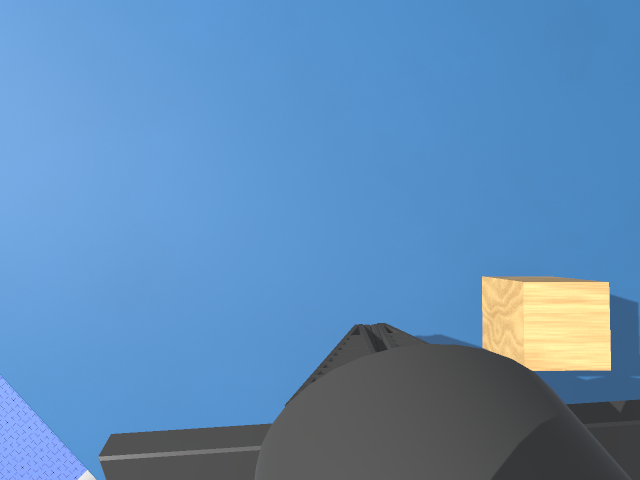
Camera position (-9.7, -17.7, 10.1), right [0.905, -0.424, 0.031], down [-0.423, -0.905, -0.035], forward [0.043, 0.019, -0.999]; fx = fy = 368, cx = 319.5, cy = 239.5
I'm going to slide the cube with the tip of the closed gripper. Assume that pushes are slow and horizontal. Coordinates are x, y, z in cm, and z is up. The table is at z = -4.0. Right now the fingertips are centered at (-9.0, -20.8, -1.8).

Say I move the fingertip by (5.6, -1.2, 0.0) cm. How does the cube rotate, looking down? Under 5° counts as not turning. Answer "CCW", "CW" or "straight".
CW

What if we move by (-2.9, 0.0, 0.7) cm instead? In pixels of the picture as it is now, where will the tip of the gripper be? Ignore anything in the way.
(288, 375)

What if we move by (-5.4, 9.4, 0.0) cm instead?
(96, 136)

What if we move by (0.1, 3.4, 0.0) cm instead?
(328, 231)

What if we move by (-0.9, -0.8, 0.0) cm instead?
(354, 363)
